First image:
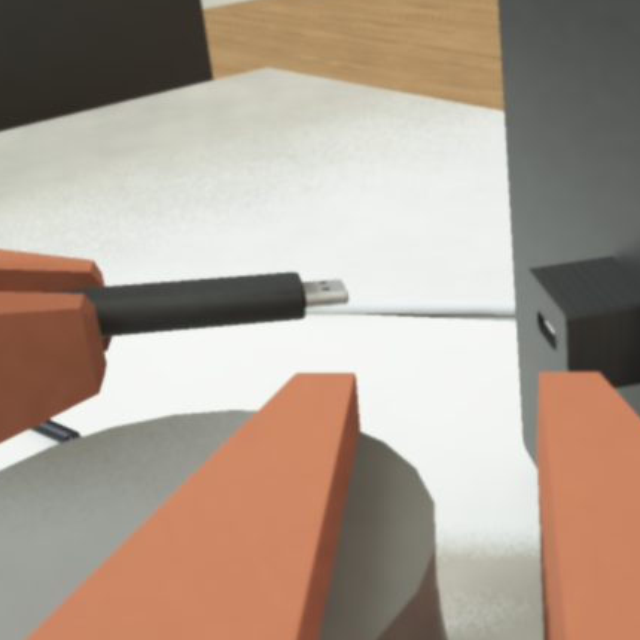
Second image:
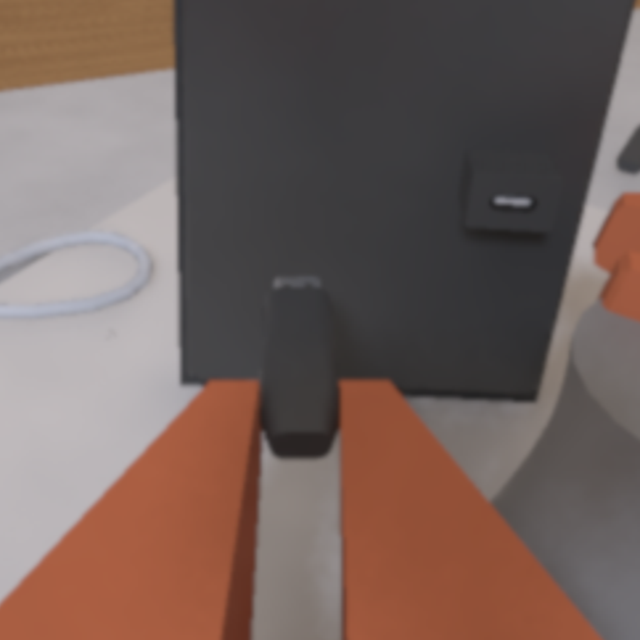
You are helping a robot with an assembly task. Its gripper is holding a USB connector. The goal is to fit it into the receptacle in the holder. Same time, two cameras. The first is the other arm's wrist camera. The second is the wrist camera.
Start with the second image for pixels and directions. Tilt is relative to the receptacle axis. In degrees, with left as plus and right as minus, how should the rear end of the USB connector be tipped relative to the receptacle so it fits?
+2.5°
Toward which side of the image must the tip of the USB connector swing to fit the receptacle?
Right
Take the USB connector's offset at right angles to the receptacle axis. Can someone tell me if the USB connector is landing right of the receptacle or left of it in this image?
It's landing left of it.
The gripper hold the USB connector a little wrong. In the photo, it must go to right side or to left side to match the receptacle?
Right side
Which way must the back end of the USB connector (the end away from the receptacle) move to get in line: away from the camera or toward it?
Away from the camera
